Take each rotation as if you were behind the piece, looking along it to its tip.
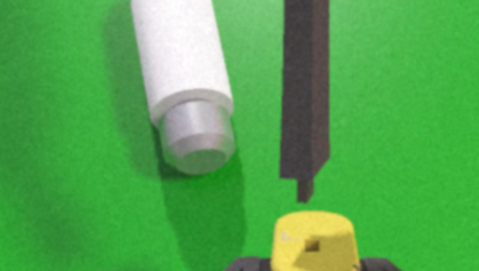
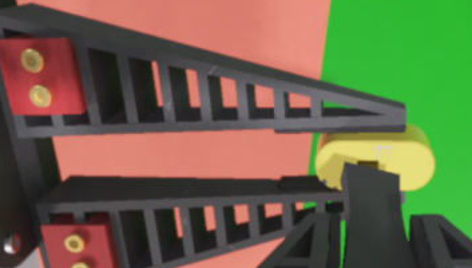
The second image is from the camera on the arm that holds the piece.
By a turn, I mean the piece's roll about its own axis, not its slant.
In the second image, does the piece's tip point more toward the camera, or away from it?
away

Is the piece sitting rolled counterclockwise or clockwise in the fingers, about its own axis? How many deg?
clockwise, 13 degrees
